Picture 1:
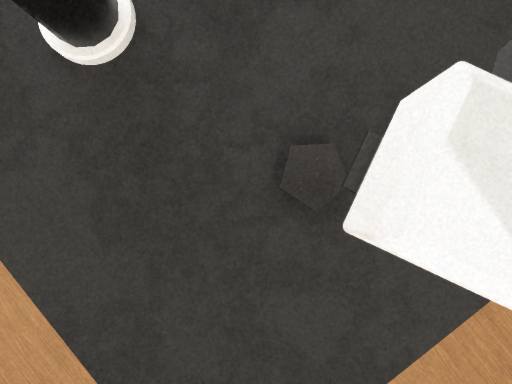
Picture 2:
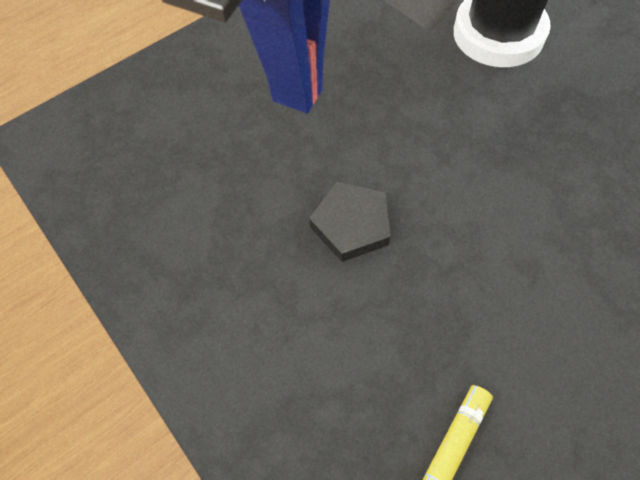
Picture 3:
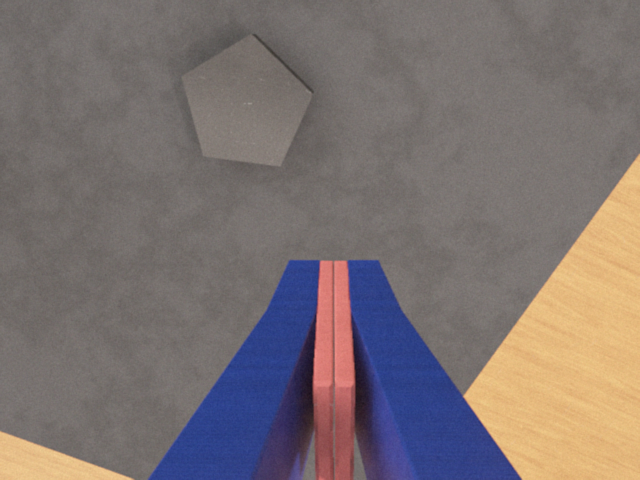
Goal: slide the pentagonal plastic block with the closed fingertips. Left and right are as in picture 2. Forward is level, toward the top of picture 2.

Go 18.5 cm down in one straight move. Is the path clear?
Yes.
